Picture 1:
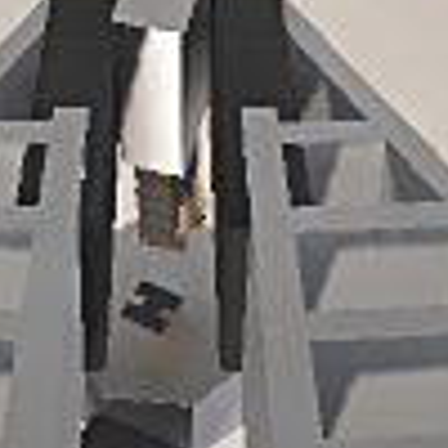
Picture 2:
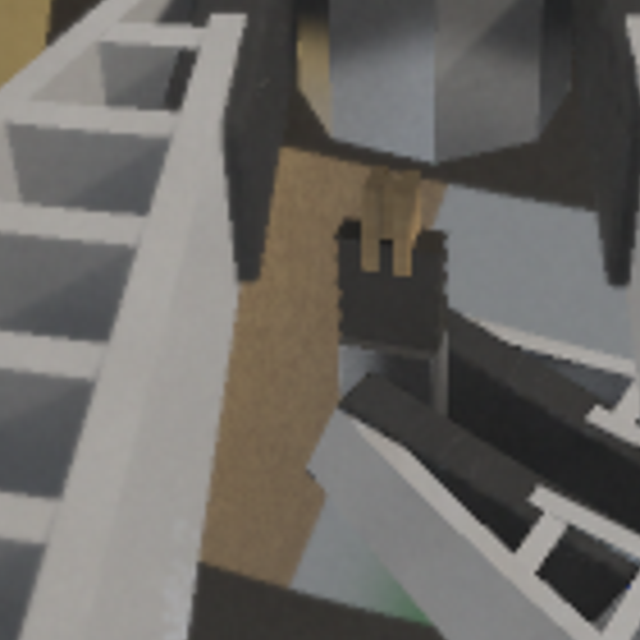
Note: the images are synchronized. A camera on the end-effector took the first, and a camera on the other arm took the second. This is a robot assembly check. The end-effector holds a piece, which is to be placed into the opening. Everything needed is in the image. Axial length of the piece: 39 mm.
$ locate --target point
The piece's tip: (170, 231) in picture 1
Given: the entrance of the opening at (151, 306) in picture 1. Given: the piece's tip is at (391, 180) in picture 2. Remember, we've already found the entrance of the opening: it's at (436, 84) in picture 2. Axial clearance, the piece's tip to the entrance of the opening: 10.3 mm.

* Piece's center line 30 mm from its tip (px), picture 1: (165, 50)
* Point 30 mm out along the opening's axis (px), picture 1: (145, 153)
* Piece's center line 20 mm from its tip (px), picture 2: (393, 342)
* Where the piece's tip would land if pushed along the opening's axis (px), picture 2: (390, 84)
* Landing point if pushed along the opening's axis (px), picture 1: (171, 278)
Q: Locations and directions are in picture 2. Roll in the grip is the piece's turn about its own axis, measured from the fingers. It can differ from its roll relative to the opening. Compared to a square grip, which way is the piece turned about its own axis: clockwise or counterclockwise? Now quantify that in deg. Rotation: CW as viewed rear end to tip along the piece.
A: Clockwise, 15.6 degrees
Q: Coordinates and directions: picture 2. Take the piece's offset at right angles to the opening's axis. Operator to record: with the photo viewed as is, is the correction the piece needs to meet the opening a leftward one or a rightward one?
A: Rightward
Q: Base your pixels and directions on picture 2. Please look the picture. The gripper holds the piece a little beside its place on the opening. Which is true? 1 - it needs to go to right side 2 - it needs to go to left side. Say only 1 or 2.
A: 1
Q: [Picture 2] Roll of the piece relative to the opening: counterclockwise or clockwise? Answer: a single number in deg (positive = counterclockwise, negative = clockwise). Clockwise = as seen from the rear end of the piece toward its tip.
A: 13.1
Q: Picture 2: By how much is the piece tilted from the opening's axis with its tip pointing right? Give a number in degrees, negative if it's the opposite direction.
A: -0.2
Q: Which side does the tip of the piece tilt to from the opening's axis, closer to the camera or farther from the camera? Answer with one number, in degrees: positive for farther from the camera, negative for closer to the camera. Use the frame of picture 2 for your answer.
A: -0.2
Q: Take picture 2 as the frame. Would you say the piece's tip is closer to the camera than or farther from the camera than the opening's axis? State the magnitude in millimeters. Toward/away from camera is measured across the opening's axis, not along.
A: 0.0 mm
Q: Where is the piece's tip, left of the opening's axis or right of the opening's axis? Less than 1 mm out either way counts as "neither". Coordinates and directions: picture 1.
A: Right
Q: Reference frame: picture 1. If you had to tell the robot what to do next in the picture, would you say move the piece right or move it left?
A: I'd say move it left.
